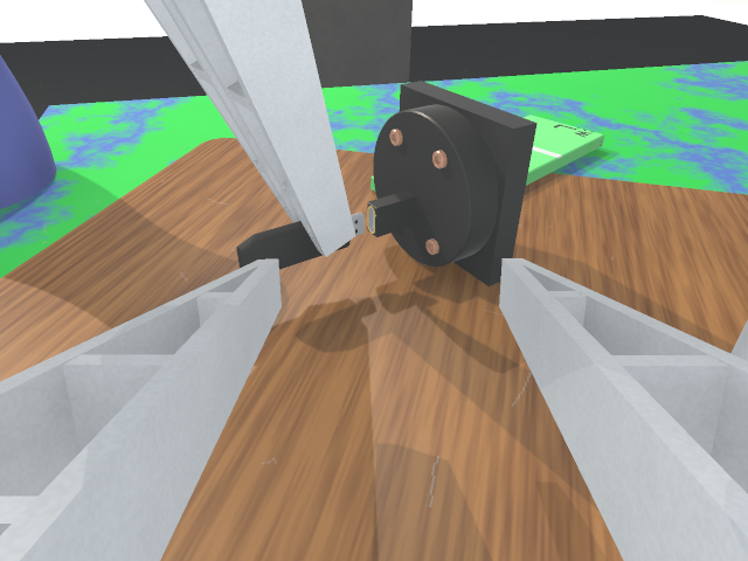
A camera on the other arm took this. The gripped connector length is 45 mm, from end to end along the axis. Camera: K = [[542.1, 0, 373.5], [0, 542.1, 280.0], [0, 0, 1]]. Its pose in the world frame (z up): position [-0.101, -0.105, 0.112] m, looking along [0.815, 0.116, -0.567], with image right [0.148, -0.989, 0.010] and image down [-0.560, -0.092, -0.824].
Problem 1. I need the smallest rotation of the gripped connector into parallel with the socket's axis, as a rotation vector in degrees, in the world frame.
[0, 0, 0]

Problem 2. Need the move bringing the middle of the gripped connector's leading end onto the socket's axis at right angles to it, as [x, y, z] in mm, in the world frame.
[-0.1, -0.1, 0.1]

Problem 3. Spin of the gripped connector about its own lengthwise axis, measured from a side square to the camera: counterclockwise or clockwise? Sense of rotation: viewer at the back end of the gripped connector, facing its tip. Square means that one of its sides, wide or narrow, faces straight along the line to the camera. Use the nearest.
clockwise

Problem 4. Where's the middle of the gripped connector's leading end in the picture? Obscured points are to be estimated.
(362, 222)

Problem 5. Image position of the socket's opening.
(371, 219)

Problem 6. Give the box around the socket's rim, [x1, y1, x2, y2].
[368, 208, 374, 231]

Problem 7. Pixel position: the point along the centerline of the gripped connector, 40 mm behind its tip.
(255, 255)

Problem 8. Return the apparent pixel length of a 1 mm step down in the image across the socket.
2.9

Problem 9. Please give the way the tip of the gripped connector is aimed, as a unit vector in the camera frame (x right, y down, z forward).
[0.83, -0.31, 0.46]

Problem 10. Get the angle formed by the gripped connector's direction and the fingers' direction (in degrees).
68.9 degrees

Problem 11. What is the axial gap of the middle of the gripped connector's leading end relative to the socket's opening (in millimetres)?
4 mm

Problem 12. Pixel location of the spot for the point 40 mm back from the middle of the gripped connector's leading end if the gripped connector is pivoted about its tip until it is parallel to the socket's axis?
(255, 255)

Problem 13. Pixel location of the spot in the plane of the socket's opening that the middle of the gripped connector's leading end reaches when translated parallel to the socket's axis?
(371, 219)
